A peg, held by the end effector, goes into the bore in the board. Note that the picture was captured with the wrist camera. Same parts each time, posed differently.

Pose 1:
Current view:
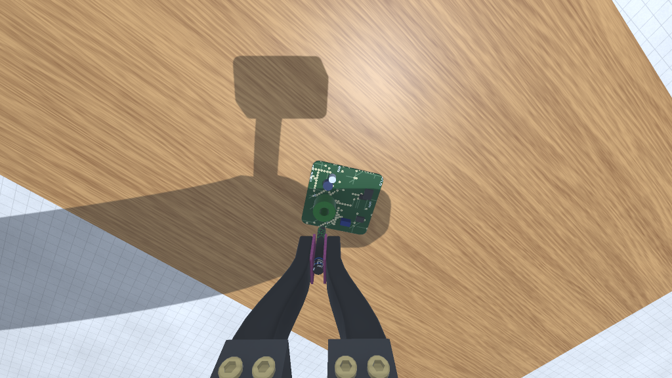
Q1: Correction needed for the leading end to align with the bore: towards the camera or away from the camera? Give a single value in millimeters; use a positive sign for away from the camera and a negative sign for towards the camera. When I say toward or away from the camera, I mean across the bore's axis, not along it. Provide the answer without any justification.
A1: 4.2

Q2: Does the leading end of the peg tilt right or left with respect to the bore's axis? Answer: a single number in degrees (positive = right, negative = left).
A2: 0

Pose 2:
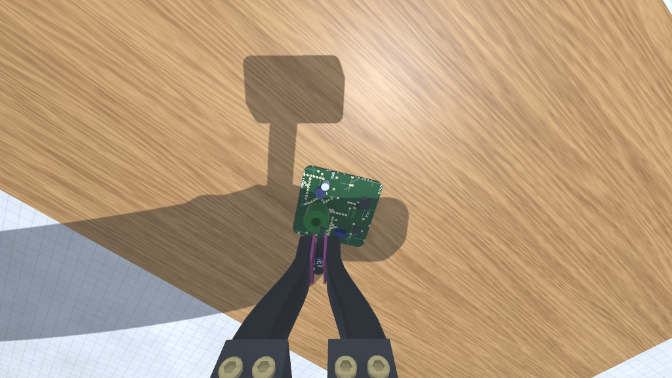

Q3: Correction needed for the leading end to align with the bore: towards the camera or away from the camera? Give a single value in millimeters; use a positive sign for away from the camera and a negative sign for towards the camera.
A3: 3.3

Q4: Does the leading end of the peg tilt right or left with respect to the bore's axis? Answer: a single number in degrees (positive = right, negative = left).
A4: -2

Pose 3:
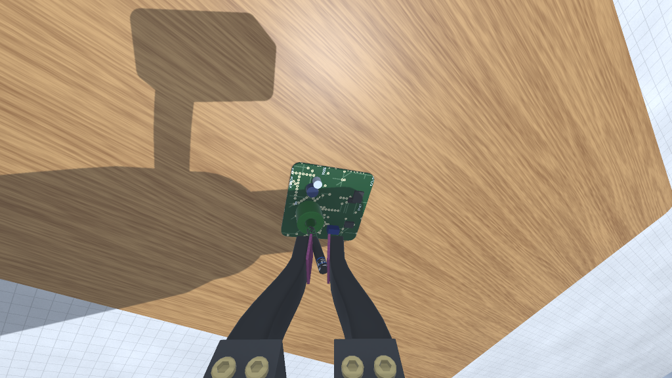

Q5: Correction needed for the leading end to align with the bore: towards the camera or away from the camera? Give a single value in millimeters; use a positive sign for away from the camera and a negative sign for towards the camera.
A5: -2.0

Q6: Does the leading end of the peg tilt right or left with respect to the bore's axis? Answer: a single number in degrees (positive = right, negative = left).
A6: -4

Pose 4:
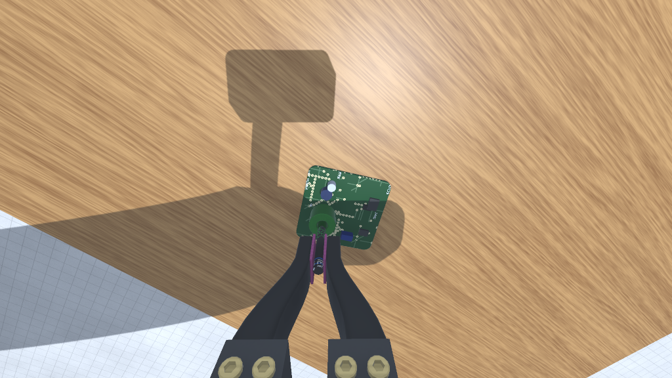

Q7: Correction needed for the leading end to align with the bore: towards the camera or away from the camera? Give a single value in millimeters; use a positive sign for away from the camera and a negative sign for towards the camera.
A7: 0.0

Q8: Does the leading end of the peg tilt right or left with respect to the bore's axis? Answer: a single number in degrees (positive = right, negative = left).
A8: 0

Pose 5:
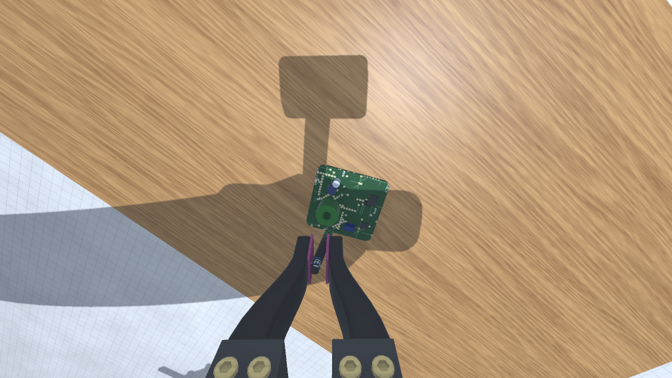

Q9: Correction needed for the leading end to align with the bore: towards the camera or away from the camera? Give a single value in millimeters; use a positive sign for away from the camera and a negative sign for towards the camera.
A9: 8.2

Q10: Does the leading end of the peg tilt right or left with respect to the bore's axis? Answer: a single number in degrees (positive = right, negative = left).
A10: 4

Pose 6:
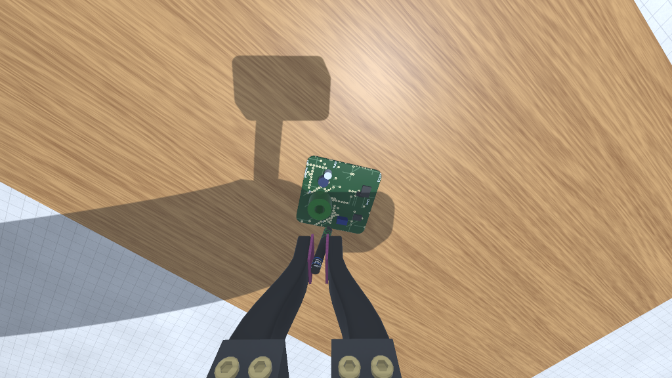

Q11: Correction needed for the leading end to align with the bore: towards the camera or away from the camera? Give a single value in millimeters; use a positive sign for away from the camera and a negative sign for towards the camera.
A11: -0.5

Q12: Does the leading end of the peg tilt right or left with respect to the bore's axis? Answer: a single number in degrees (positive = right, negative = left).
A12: 9

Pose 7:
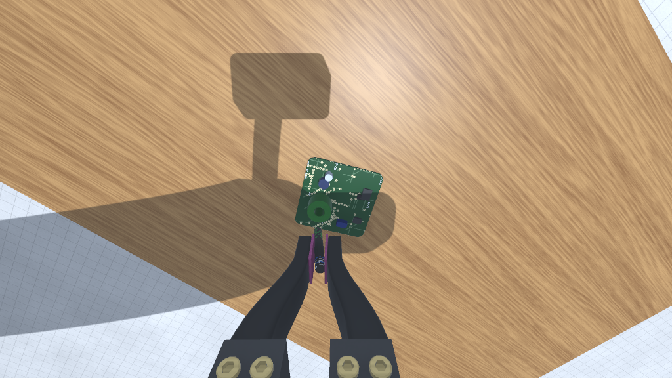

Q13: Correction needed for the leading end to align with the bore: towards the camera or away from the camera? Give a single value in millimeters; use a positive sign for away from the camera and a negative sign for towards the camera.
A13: -1.6

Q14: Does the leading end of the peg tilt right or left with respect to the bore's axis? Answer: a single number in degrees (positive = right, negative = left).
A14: -5

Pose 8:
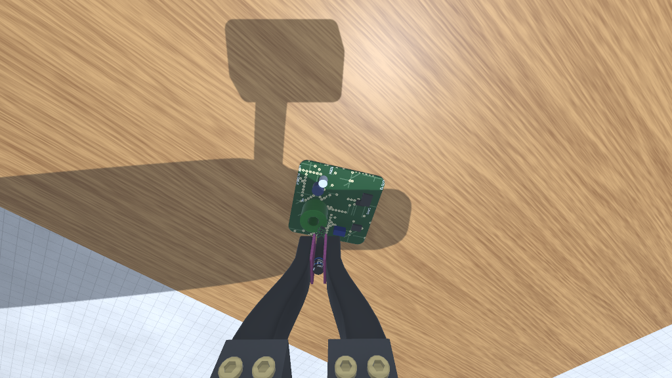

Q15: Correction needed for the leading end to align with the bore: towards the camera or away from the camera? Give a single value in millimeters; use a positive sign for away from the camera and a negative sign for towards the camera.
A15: -2.7

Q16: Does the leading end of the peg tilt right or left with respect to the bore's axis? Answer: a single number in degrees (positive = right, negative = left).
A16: 0
